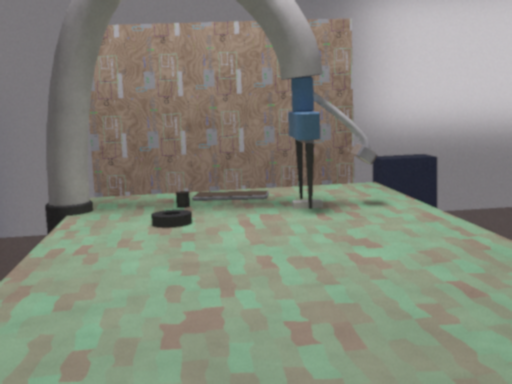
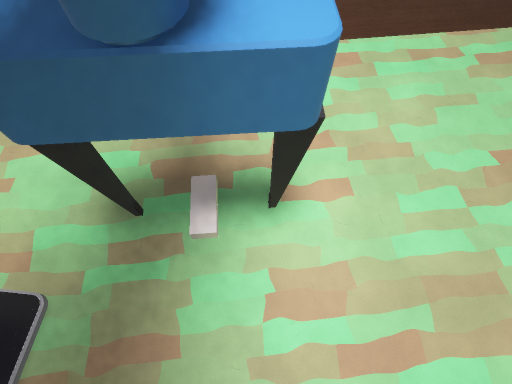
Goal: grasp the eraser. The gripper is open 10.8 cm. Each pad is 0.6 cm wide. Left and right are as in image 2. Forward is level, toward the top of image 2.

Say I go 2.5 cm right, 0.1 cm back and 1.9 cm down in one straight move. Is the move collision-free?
No.
